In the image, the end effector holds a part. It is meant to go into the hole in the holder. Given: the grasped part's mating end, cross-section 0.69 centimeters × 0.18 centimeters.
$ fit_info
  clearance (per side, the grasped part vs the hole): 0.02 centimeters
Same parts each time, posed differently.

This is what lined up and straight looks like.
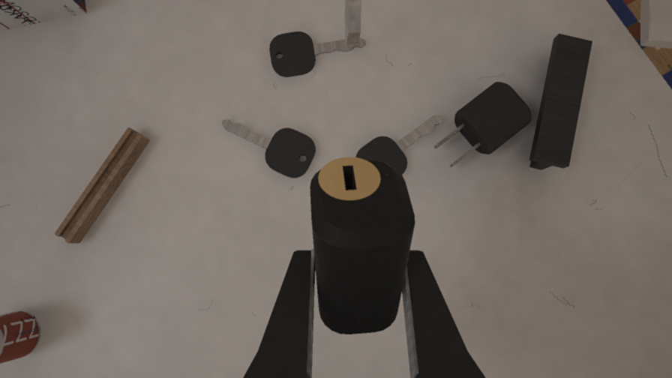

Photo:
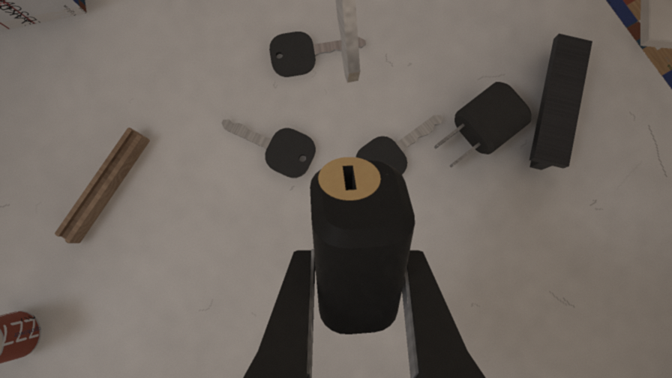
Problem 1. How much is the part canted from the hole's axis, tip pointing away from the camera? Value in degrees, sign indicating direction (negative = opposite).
0
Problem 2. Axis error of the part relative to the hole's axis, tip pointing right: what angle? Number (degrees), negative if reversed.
5
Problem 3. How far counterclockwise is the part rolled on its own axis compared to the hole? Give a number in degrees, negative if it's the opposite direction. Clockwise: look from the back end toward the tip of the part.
6
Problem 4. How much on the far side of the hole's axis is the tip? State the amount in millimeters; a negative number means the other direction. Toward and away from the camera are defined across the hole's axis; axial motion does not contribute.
-1.5

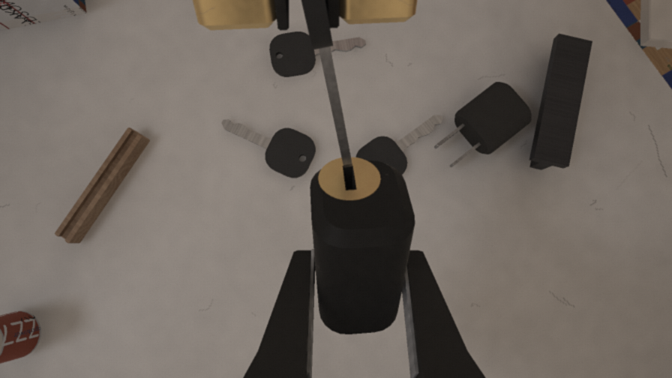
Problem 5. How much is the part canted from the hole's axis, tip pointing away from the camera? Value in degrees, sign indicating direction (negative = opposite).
1
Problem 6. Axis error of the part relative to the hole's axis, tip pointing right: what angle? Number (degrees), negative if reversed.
9
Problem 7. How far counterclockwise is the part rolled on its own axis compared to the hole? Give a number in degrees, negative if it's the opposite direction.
1
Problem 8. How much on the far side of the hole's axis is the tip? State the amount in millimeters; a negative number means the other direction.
2.3

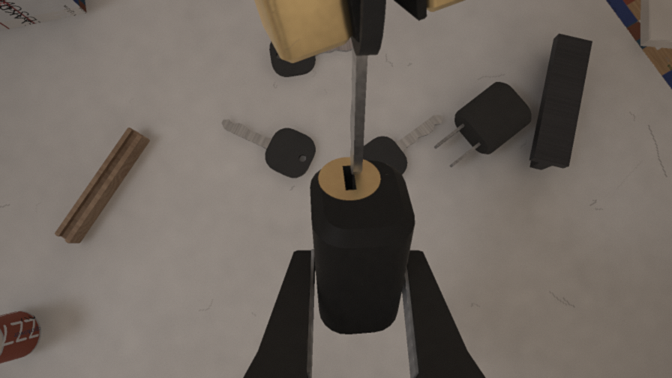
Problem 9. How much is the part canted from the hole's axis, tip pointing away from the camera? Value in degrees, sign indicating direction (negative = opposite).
0
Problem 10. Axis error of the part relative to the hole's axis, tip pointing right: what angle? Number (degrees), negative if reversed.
0
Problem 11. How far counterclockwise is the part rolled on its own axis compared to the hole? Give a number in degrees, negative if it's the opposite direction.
0
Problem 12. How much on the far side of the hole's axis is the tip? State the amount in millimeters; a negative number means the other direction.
2.0

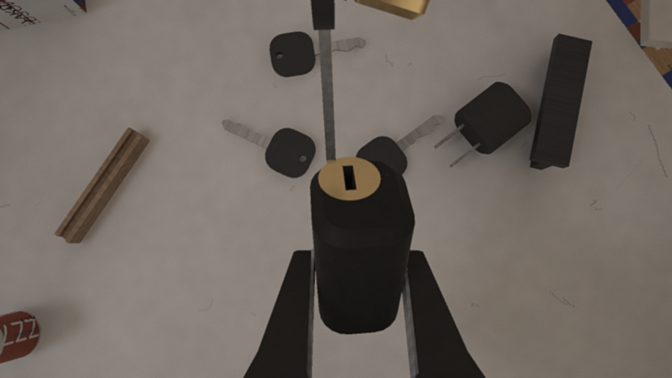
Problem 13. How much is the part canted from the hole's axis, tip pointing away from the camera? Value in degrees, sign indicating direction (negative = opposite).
0
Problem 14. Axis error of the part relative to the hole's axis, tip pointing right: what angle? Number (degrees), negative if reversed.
1
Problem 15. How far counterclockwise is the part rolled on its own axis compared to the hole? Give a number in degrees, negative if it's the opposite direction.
-2

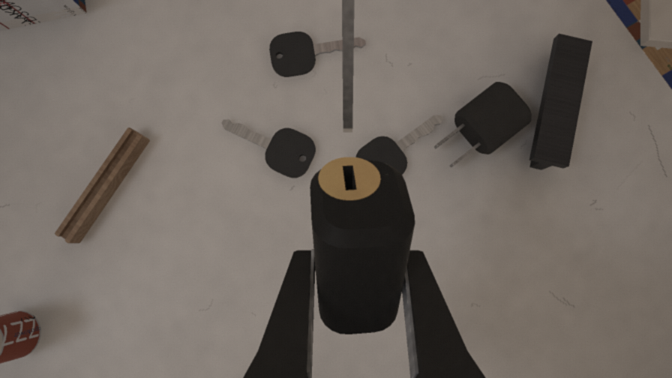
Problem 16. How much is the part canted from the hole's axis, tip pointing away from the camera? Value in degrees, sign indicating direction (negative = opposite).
2
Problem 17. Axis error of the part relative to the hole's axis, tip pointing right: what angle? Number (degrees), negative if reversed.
0
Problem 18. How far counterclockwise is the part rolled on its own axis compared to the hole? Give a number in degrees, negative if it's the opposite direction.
-6
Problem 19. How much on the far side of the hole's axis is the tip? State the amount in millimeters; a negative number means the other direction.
3.7

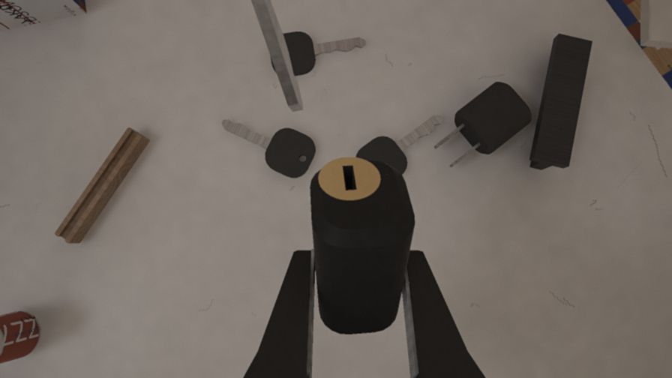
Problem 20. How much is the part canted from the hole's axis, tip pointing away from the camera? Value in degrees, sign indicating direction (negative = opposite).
1
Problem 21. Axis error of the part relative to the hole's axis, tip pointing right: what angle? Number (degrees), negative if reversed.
11
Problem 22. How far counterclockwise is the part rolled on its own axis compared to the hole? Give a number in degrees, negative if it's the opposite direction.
0
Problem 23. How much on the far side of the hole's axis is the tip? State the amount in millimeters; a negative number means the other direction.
-0.3

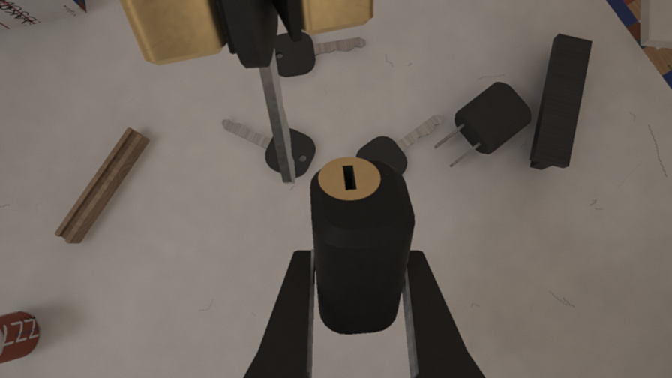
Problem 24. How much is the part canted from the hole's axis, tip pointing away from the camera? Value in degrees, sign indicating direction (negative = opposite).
0
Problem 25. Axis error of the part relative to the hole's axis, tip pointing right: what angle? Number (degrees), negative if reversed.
3
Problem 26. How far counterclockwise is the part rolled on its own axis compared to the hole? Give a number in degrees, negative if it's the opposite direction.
-4
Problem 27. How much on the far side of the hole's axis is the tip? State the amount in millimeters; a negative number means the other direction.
-0.3
